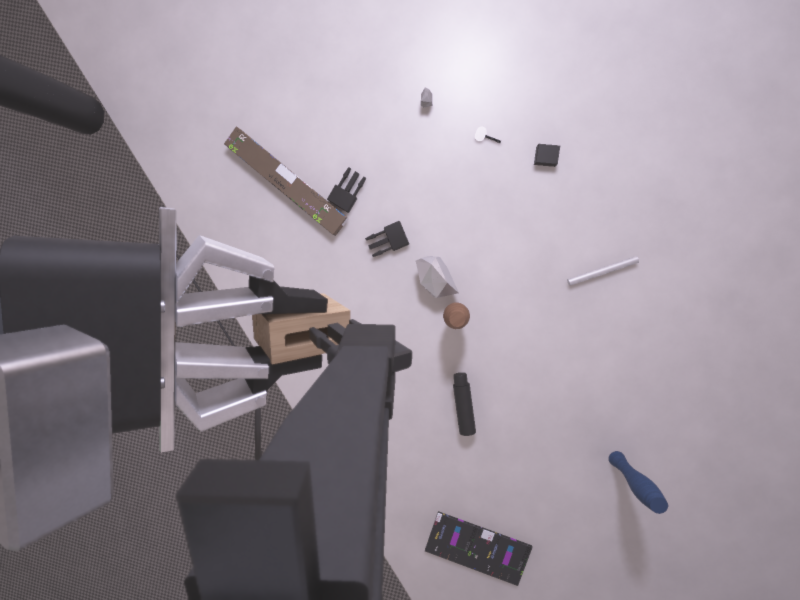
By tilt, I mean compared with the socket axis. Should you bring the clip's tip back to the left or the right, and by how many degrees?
The right, 3°
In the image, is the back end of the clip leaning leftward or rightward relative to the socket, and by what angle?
Rightward, 3°
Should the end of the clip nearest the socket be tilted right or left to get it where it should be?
right
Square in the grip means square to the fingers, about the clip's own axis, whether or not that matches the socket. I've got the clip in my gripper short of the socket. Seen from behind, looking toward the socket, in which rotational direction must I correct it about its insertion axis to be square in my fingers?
Counter-clockwise
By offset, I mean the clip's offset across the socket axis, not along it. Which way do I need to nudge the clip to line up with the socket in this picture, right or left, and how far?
Left, 8 mm
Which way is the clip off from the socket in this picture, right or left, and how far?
Right, 8 mm
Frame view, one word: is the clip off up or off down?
up
